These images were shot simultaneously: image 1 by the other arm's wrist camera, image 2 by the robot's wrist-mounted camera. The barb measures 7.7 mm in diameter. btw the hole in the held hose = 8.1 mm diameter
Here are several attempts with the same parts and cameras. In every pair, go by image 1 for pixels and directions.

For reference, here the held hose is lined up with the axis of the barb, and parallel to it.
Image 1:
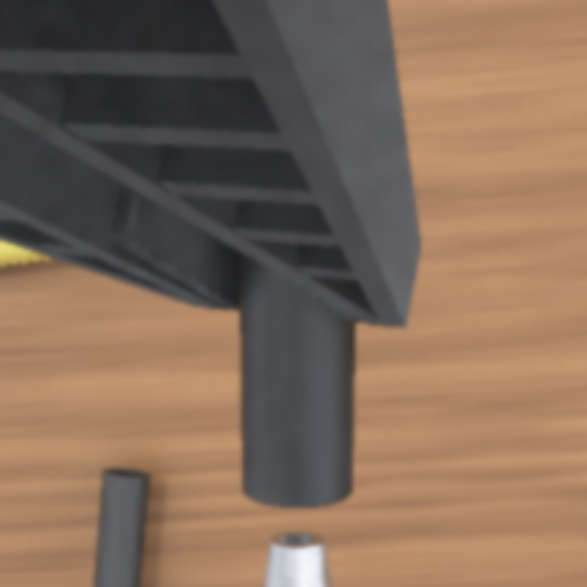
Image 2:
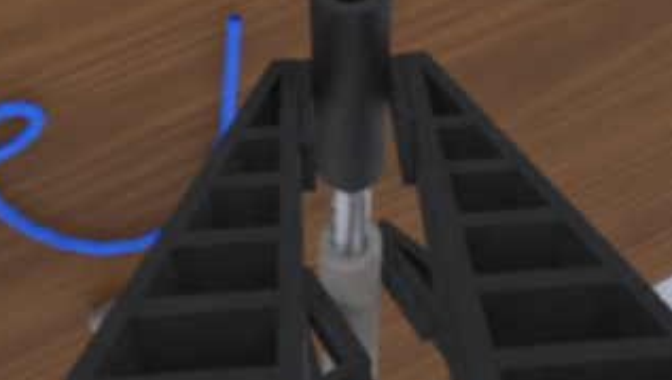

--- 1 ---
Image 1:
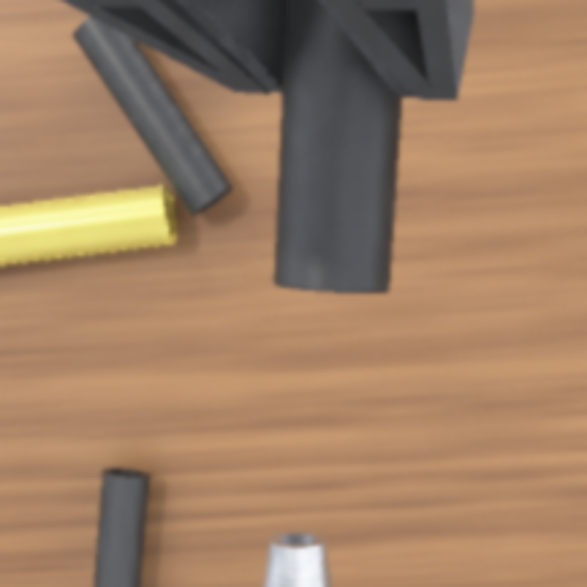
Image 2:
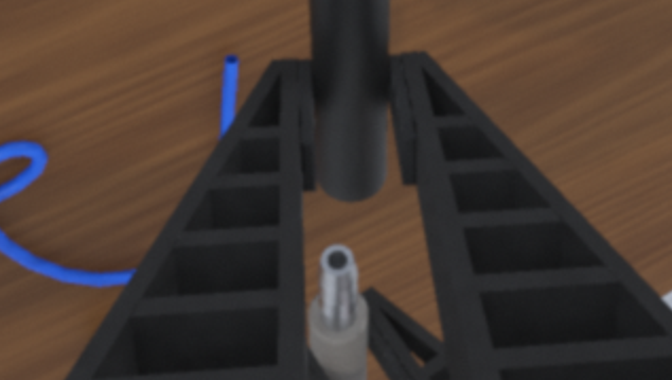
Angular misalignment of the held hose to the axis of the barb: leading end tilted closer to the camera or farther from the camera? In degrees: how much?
5° closer
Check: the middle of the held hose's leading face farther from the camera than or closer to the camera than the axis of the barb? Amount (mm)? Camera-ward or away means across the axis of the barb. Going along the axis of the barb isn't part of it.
1 mm farther
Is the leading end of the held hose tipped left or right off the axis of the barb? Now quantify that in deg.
3° left
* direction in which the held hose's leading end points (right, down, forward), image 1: [-0.06, 0.96, 0.28]
